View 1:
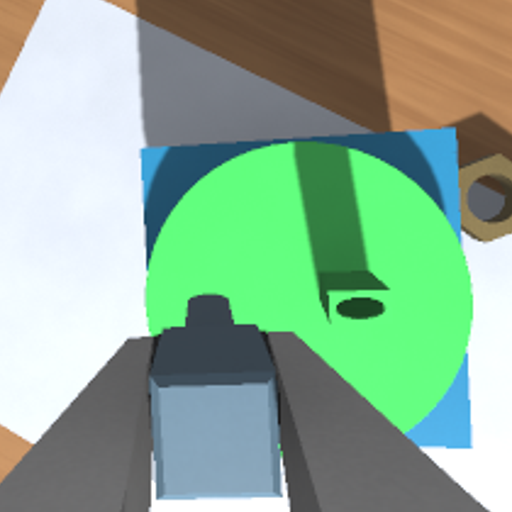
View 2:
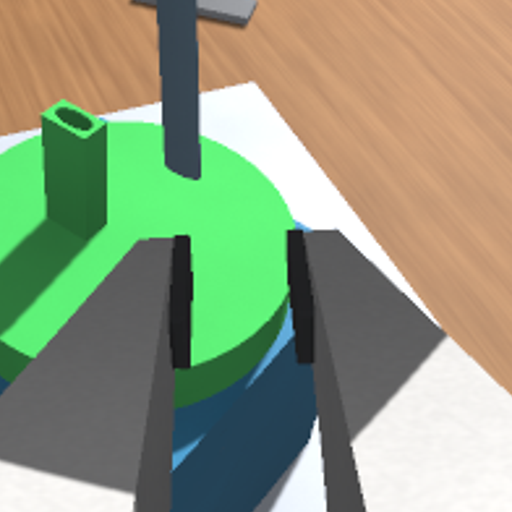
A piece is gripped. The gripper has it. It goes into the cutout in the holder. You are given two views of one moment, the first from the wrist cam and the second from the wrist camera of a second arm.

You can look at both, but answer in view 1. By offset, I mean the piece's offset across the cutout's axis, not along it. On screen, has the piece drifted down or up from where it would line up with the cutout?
Up
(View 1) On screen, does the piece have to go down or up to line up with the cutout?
Down
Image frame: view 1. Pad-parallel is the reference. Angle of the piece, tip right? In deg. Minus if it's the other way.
0
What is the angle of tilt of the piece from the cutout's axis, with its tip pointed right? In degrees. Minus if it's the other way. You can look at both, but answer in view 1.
-6
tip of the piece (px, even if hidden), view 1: (208, 300)
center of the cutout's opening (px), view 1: (360, 307)
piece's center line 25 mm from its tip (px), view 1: (209, 322)
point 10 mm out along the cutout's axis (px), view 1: (366, 315)
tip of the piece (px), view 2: (182, 172)
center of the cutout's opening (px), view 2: (73, 118)
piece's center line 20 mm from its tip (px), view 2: (179, 96)
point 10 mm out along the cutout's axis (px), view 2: (72, 85)
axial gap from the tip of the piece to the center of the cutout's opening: 0.54 cm
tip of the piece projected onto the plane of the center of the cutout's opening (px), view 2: (181, 191)
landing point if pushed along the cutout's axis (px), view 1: (210, 296)
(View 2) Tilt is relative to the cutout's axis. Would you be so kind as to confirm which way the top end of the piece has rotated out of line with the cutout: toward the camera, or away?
Away
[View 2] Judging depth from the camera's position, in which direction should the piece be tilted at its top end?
Toward the camera's position
